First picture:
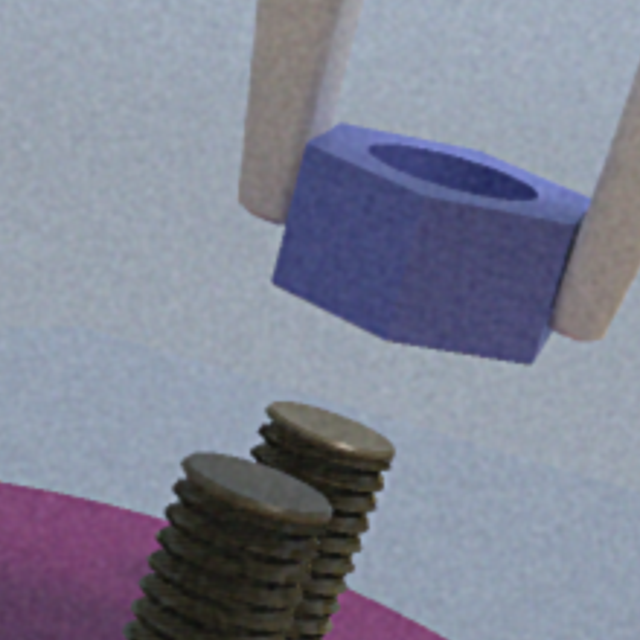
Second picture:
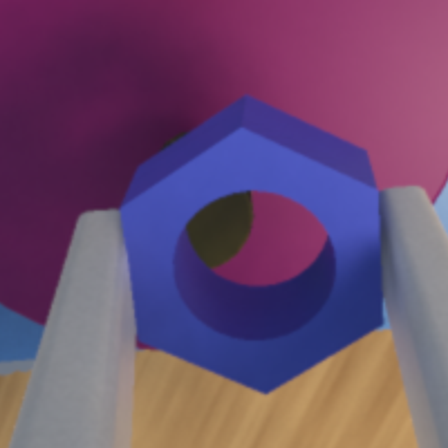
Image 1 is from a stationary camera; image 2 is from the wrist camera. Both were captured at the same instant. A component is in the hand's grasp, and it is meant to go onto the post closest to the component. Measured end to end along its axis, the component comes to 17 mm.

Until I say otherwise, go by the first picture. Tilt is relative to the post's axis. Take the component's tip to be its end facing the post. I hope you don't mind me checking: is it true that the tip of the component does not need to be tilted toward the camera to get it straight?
No

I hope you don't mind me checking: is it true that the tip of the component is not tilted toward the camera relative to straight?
Yes

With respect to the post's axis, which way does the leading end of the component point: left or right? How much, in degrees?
right, 4.5°

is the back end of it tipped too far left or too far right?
left

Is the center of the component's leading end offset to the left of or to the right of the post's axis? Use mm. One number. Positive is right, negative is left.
+10.6

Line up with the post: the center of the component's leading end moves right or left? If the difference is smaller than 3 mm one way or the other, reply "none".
left

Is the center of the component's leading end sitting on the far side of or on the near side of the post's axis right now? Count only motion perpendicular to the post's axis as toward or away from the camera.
far side

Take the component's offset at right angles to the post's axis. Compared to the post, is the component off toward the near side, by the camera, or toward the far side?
Toward the far side, 4.1 mm.
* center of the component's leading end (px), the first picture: [414, 309]
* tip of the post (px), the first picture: [259, 481]
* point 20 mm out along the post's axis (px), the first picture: [314, 326]
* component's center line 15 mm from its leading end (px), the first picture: [448, 188]
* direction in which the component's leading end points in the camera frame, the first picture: [-0.25, 0.89, 0.38]
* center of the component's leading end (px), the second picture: [257, 219]
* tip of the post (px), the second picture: [195, 217]
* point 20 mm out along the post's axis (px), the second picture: [192, 251]
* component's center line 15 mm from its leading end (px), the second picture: [254, 261]
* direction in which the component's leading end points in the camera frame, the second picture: [0.01, -0.34, 0.94]
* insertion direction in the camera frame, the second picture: [-0.04, -0.23, 0.97]
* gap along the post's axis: 25.5 mm
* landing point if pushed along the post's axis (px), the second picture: [251, 181]
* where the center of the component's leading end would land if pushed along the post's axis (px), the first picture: [343, 503]

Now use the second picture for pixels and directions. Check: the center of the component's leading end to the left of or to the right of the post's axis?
right

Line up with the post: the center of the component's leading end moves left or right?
left
